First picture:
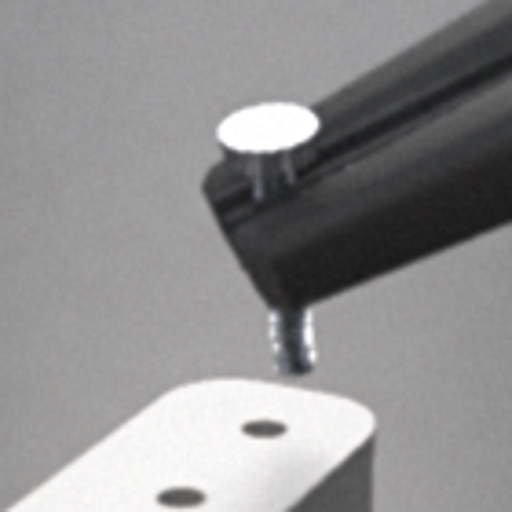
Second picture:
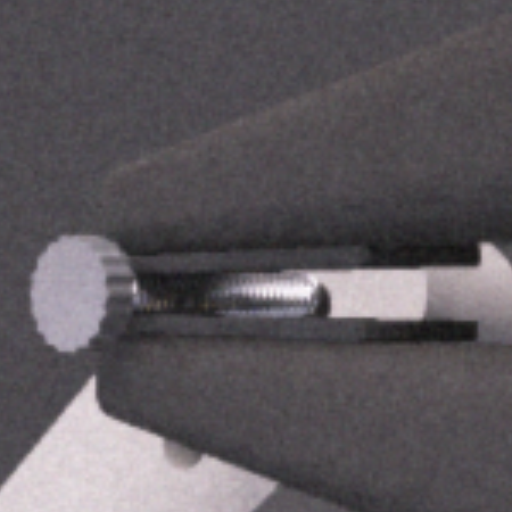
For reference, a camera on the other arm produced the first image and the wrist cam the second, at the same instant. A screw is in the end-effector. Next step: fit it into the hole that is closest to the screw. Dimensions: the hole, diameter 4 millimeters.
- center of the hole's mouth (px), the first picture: (264, 428)
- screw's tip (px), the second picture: (303, 294)
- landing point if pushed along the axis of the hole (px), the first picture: (295, 423)
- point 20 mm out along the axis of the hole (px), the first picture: (263, 188)
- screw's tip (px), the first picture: (295, 369)
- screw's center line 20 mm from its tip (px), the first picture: (269, 141)
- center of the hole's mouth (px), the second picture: (306, 307)
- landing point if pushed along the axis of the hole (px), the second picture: (341, 302)
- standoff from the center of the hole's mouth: 0.47 cm

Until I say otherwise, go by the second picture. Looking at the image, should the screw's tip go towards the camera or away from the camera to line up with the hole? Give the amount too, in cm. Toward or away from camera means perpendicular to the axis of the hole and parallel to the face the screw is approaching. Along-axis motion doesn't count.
away, 0.26 cm

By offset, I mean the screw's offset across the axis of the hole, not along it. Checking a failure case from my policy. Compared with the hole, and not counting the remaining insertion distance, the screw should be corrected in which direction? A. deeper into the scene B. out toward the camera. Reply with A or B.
A
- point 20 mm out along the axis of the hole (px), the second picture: (130, 270)

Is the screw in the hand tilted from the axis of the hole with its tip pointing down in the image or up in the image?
up

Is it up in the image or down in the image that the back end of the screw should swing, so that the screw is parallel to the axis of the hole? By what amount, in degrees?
up, 8 deg
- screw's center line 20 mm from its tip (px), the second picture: (81, 294)

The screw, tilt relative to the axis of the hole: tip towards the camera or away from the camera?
towards
